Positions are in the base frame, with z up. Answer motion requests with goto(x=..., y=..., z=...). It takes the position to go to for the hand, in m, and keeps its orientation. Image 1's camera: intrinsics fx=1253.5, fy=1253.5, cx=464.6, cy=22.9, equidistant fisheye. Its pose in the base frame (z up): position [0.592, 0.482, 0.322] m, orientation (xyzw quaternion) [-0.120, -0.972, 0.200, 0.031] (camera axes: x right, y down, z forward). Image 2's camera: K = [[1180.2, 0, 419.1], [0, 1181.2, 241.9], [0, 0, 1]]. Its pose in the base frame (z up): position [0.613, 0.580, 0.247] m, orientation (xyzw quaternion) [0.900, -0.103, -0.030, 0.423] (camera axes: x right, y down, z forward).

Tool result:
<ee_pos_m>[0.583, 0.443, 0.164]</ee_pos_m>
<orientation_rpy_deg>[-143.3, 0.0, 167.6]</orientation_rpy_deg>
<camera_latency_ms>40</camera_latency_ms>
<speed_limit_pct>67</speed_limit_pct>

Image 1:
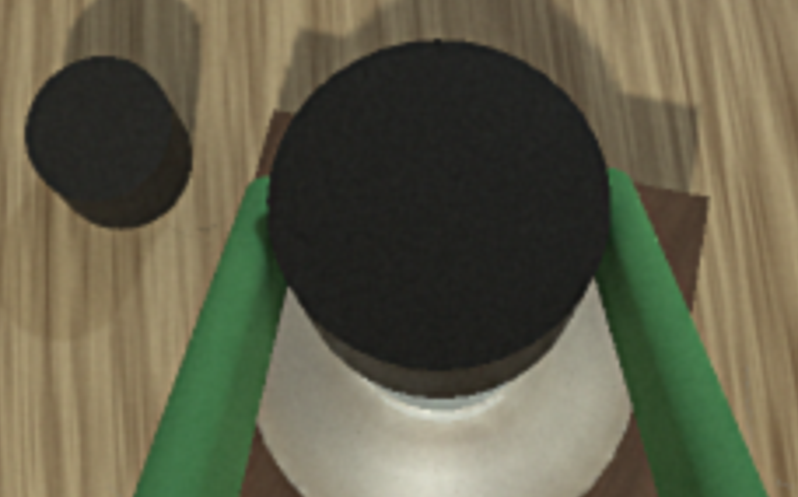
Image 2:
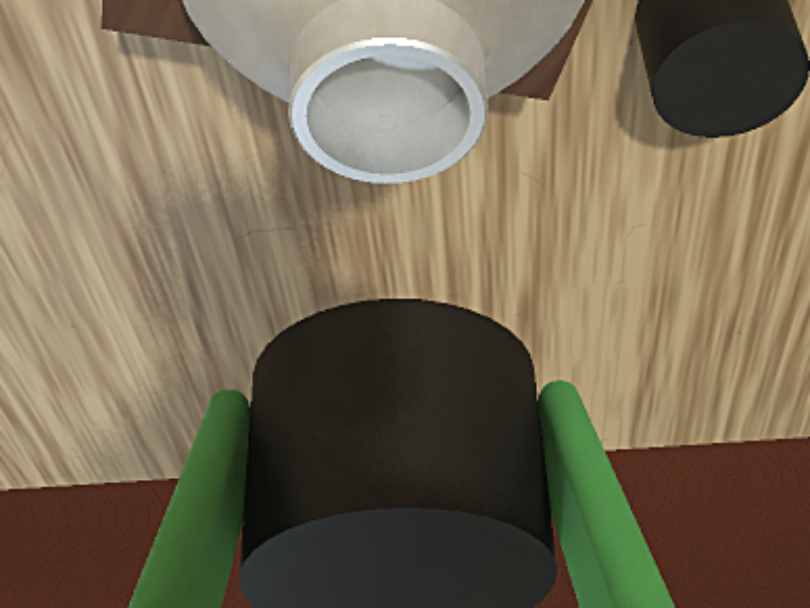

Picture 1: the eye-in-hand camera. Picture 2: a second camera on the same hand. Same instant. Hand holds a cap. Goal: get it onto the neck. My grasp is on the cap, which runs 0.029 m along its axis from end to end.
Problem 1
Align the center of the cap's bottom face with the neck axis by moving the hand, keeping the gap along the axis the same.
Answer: goto(x=0.583, y=0.443, z=0.164)

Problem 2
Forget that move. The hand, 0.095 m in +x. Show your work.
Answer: Now at [0.583, 0.443, 0.164]
Move by [0.095, 0.000, 0.000]
x: 0.583 + 0.095 = 0.678
y: 0.443 + 0.000 = 0.443
z: 0.164 + 0.000 = 0.164
Answer: goto(x=0.678, y=0.443, z=0.164)
